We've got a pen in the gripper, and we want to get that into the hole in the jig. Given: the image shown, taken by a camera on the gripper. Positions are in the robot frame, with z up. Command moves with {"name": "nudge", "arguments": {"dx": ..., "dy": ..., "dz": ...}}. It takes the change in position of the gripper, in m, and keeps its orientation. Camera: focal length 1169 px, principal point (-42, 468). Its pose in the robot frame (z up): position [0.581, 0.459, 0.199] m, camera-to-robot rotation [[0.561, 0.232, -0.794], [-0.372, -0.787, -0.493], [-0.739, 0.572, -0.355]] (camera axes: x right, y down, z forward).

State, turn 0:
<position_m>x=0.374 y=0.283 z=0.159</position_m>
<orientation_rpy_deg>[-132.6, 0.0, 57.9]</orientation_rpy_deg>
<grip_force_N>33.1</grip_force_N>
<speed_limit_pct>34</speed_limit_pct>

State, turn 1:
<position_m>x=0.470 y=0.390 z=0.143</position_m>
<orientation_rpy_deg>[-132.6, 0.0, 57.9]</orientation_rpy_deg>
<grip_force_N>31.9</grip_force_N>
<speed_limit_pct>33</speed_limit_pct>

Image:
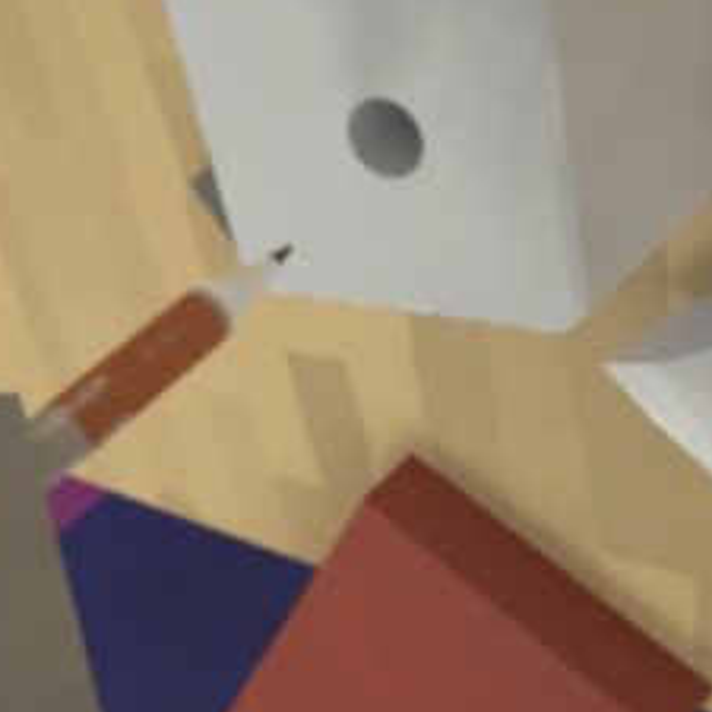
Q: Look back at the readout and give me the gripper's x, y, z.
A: x=0.470 y=0.390 z=0.143

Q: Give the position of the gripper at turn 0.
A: x=0.374 y=0.283 z=0.159
